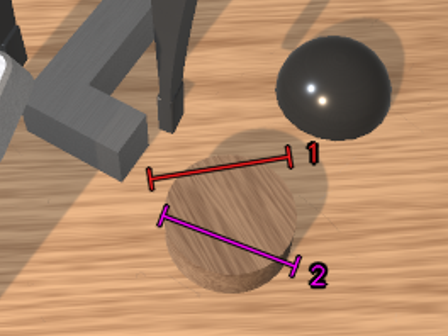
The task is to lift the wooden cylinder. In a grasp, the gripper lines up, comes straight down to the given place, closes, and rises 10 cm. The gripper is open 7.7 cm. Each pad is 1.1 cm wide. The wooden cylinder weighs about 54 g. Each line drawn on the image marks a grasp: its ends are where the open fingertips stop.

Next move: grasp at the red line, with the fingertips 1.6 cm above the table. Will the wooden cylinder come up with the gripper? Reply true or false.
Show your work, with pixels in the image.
Open fingertips: [150, 179] and [289, 156]
Way in: clear.
The fingers overlap it by 0.9 cm from their tips.
They only catch its edge, so the first finger pushes it aside.
Answer: false
